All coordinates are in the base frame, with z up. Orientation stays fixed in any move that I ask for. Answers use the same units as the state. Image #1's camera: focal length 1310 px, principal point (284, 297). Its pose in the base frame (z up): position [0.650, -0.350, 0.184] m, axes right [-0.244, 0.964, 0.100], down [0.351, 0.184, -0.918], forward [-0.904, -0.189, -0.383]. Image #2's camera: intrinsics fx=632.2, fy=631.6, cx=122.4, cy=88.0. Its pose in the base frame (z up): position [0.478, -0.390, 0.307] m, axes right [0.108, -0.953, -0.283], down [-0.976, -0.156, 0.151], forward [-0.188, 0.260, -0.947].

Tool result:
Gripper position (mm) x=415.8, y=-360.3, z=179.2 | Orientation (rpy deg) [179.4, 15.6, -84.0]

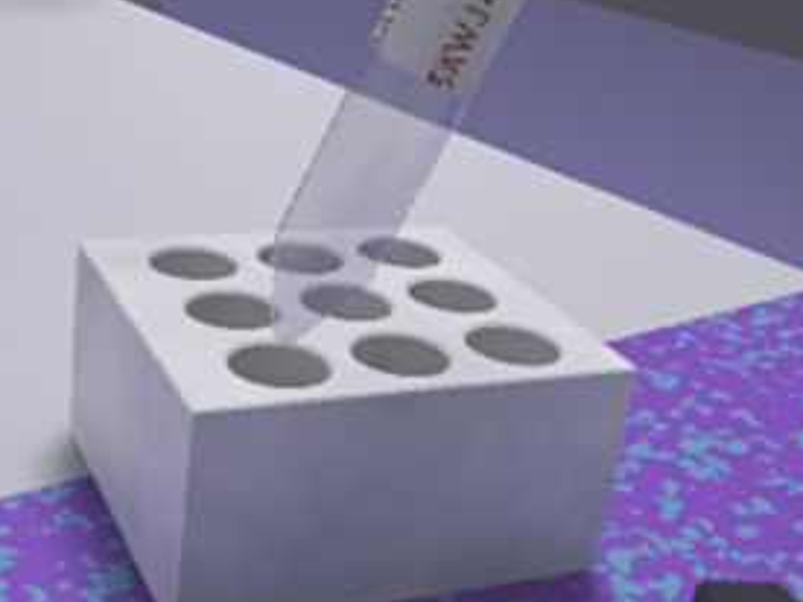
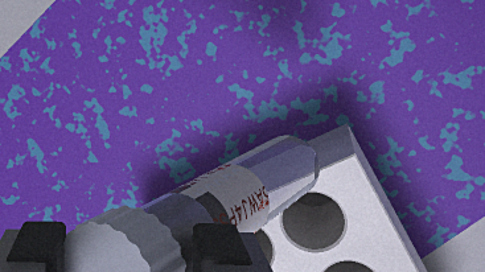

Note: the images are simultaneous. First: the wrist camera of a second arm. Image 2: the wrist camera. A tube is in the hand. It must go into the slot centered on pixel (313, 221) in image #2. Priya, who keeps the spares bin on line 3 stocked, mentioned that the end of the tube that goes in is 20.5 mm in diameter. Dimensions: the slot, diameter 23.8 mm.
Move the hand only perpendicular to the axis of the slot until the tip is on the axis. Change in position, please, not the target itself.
x=-32.5, y=-6.8, z=0.0
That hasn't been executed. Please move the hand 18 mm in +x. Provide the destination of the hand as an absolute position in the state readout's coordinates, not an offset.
x=433.8, y=-360.3, z=179.2
